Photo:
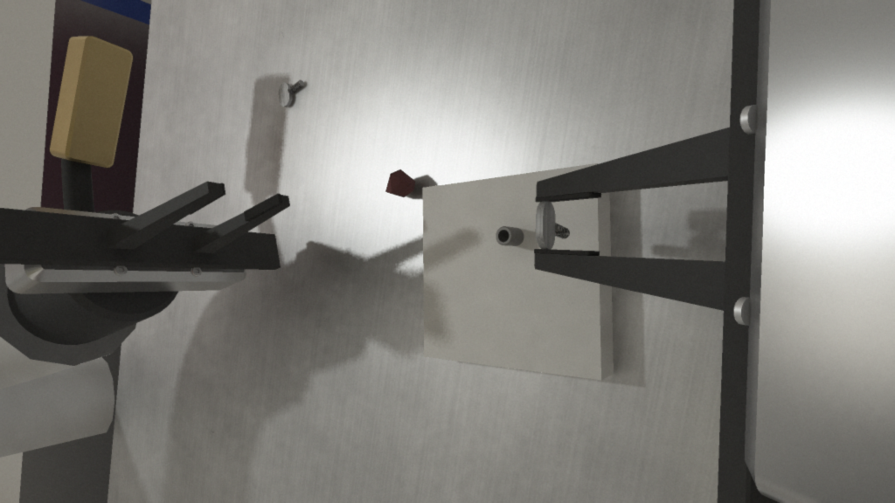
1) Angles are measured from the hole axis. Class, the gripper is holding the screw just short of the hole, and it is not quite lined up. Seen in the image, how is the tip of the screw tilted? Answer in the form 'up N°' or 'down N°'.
down 6.0°
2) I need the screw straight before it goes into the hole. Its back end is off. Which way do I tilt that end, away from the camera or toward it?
Away from the camera.
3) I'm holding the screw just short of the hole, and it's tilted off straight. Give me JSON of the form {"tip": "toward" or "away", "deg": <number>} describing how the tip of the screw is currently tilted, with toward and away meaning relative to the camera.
{"tip": "away", "deg": 3.2}
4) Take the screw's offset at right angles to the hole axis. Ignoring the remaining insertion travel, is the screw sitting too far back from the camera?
No.
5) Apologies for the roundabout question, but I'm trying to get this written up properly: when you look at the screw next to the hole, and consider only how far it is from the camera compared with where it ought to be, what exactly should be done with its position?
Move it farther from the camera
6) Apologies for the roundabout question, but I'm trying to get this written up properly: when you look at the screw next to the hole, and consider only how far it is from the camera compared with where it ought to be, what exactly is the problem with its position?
It's too close to the camera
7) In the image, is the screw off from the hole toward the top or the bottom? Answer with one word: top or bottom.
top
